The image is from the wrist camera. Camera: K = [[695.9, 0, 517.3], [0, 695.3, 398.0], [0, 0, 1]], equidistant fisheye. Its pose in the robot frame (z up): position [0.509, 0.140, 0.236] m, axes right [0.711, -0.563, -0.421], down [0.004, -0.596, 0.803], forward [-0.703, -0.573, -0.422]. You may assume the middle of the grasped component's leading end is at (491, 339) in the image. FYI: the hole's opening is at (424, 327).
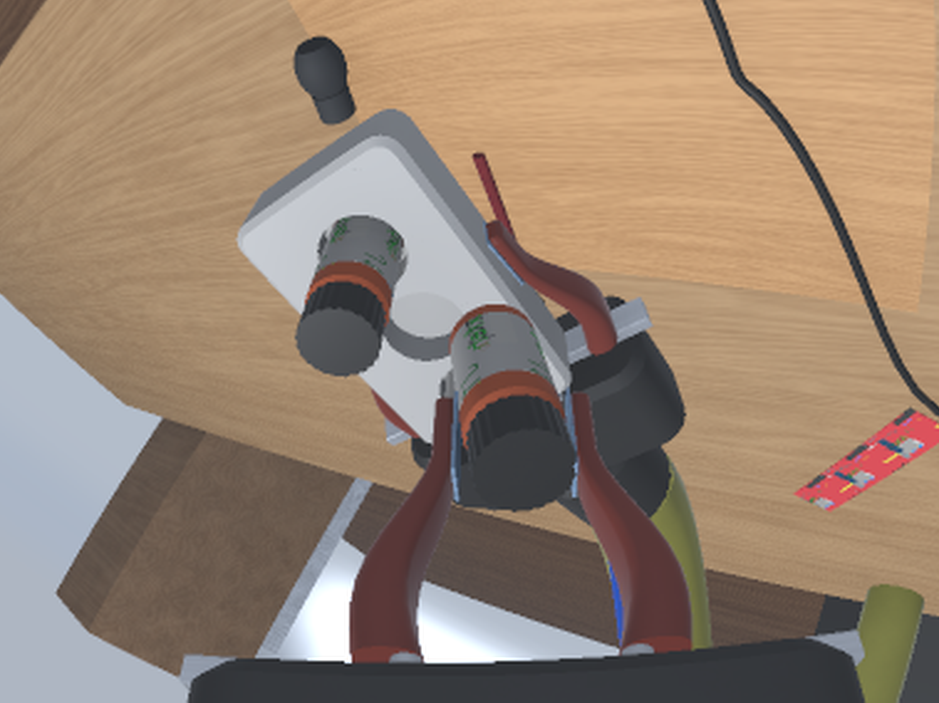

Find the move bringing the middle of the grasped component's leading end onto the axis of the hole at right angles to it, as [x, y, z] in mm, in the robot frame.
[-23.7, -2.9, 15.2]

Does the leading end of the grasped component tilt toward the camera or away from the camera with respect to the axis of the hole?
Away

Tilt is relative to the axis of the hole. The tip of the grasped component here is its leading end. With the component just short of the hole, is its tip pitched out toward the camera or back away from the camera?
Back away from the camera

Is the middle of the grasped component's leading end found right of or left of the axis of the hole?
Right

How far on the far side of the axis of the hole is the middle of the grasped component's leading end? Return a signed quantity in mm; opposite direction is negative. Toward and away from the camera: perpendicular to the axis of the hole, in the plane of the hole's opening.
-20.5
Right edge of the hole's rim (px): (467, 330)
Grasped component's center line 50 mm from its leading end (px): (521, 457)
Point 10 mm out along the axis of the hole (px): (422, 347)
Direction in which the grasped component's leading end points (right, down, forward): [-0.15, -0.56, 0.82]
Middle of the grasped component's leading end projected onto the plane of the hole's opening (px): (491, 277)
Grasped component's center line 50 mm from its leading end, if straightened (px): (492, 484)
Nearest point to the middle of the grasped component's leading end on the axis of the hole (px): (416, 392)
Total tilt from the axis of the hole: 11°
